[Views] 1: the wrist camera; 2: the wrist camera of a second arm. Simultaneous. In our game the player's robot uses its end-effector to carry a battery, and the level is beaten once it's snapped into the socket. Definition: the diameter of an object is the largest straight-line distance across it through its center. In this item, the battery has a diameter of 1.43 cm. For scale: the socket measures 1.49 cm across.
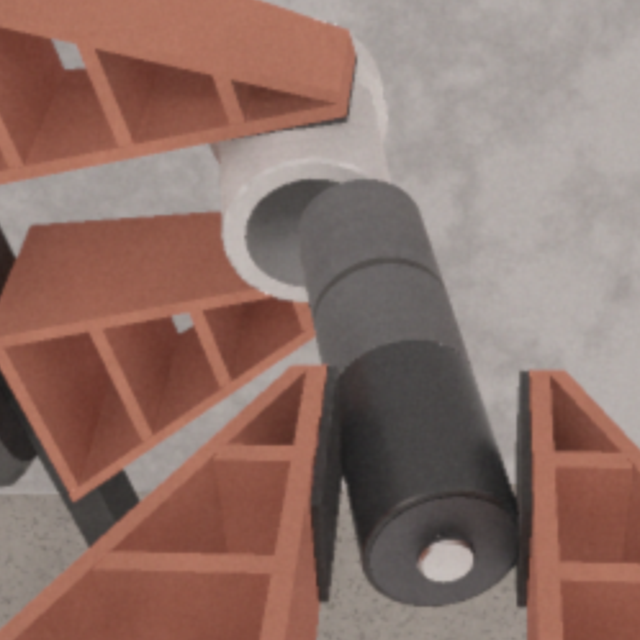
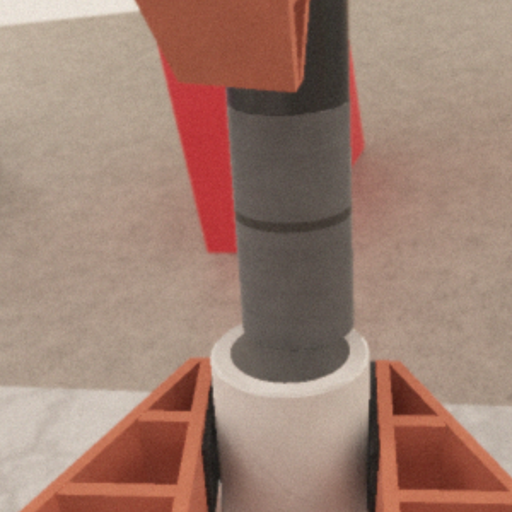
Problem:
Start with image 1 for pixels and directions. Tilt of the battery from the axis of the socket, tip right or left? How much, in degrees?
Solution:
Left, 3 degrees

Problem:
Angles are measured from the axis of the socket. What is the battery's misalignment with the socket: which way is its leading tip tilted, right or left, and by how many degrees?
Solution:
Left, 3 degrees

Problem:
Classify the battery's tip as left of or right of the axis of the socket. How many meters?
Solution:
Right, 0.0053 m

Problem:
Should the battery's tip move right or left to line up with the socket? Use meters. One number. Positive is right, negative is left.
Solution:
-0.0053

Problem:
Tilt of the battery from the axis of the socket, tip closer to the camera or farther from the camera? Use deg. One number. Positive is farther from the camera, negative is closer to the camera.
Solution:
1

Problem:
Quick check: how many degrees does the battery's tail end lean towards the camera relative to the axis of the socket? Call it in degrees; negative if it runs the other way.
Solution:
1
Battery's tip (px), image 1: [359, 231]
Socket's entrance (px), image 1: [311, 234]
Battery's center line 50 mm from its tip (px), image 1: [444, 552]
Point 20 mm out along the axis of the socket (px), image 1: [326, 347]
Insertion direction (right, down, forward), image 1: [-0.14, -0.62, 0.77]
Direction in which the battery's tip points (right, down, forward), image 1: [-0.19, -0.59, 0.79]
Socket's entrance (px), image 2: [290, 350]
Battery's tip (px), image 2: [298, 325]
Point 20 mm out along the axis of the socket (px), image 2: [284, 200]
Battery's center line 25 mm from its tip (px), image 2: [289, 136]
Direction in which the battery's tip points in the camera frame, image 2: [0.04, 0.90, 0.43]
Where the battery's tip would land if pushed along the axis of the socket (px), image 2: [298, 329]
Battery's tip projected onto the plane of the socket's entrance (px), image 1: [359, 229]
